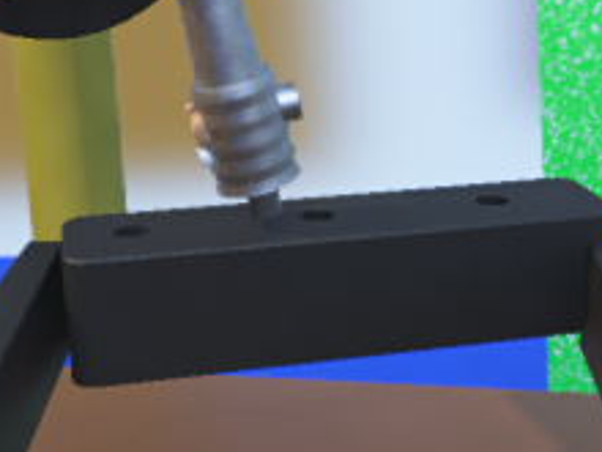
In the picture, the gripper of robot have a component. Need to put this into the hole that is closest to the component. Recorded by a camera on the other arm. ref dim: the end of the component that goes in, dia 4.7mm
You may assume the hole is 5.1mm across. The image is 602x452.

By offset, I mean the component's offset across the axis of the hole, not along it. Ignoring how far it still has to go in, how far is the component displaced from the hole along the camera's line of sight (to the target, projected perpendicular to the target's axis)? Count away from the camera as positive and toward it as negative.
-3.6 mm
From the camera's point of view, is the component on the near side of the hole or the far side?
The near side.
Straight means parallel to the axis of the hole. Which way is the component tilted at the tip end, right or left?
Right
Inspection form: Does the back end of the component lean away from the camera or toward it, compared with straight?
The back end leans 4° toward the camera.
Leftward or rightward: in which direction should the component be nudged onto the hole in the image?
Rightward
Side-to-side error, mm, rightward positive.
-7.2 mm
